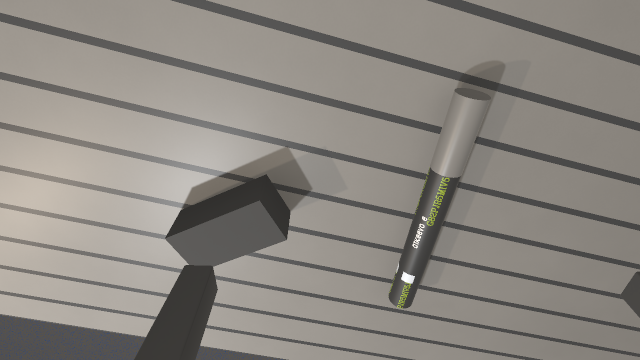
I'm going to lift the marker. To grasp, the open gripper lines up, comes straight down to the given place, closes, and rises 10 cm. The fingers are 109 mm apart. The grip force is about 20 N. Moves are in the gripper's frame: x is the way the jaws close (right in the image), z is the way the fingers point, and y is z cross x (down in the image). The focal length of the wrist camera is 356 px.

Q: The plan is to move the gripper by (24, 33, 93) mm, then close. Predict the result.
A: It's held firmly, and lifts cleanly.
